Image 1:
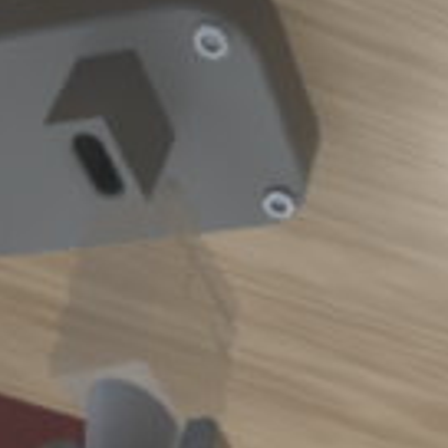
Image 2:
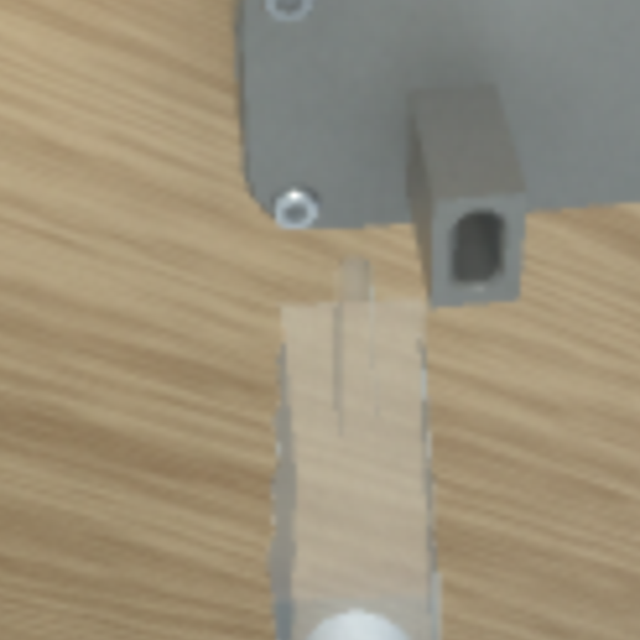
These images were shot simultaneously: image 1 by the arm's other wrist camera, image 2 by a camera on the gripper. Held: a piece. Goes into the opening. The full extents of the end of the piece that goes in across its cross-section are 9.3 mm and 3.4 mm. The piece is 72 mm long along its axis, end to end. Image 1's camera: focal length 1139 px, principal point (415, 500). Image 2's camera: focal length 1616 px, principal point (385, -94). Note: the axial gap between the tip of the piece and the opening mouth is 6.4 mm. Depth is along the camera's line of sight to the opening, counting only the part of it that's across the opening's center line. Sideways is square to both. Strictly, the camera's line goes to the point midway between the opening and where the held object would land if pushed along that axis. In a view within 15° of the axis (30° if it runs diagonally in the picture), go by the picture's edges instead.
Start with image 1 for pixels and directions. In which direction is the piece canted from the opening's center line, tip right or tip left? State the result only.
Left

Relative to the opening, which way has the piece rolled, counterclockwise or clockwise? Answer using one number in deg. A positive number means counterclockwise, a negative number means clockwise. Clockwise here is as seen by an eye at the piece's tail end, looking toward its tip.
+2.0

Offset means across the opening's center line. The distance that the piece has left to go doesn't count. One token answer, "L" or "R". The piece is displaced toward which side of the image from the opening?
R

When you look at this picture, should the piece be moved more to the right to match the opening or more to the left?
left

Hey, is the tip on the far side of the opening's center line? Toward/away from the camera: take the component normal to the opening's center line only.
No

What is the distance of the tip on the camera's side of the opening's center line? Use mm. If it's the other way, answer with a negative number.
+6.6
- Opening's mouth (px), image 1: (96, 166)
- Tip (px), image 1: (177, 200)
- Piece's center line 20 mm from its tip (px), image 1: (158, 302)
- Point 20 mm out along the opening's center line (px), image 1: (53, 259)
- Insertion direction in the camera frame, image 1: [0.12, -0.80, 0.59]
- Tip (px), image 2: (355, 290)
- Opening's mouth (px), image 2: (477, 252)
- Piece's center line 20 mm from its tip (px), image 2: (356, 460)
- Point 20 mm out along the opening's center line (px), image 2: (517, 412)
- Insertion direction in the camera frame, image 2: [-0.13, -0.56, 0.82]
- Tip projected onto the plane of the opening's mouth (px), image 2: (348, 242)
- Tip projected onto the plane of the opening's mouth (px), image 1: (188, 172)
